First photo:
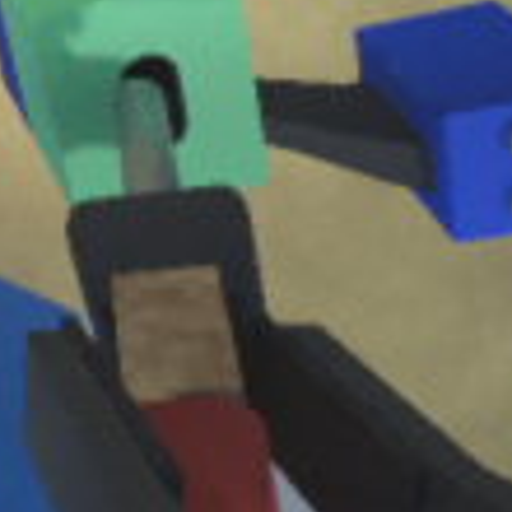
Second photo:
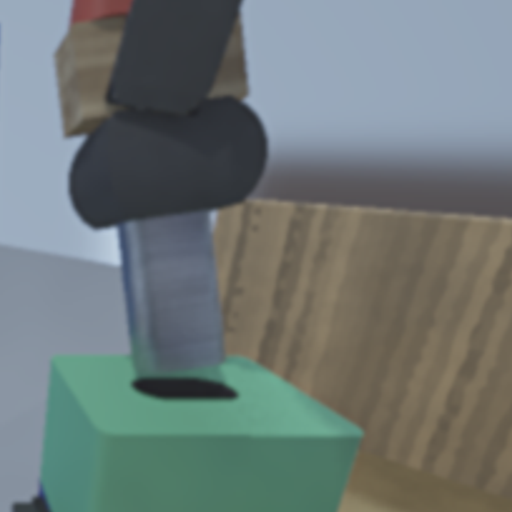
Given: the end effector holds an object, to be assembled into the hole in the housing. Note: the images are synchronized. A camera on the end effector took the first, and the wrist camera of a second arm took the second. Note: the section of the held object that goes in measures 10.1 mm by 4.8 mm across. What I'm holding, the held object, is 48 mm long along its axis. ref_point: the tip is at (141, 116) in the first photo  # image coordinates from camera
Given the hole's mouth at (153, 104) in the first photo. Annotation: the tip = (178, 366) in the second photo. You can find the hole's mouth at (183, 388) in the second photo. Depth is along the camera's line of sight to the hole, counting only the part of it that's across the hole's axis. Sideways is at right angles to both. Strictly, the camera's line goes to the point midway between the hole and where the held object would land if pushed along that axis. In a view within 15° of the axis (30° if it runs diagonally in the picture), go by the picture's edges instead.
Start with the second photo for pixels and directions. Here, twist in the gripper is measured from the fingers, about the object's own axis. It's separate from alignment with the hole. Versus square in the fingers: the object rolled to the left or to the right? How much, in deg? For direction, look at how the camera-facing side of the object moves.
20 degrees right
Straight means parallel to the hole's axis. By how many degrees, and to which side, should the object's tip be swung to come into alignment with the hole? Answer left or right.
15 degrees, left
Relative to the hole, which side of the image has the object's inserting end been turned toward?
Right
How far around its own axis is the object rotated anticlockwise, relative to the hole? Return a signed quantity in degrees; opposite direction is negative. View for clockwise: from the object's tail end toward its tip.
2
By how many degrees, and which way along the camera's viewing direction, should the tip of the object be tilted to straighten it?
10° away from the camera
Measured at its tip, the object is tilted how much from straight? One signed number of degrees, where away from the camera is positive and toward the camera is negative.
-10°
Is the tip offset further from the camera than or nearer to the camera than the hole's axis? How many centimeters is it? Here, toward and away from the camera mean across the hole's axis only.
0.17 cm further
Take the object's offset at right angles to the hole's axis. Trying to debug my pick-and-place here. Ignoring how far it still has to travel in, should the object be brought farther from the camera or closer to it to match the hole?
Closer
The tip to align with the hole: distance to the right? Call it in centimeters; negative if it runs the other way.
0.09
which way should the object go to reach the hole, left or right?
right
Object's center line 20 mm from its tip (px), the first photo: (167, 271)
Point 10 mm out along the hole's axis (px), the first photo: (195, 153)
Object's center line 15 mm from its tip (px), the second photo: (164, 235)
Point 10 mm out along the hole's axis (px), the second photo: (199, 302)
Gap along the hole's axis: 0.18 cm
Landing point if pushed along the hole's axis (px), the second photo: (176, 381)
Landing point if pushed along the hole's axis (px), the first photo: (134, 108)
